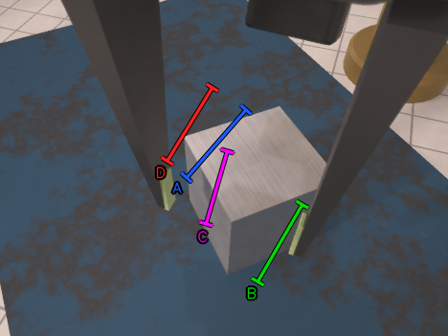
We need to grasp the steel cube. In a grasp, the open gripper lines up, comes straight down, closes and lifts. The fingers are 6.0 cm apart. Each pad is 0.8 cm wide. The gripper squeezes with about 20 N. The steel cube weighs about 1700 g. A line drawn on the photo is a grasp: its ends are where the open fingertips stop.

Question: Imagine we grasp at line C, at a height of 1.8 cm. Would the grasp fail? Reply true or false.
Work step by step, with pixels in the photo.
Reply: Open fingertips: (206, 223) and (227, 151)
Way in: a finger hits the steel cube at (210, 181).
Answer: true
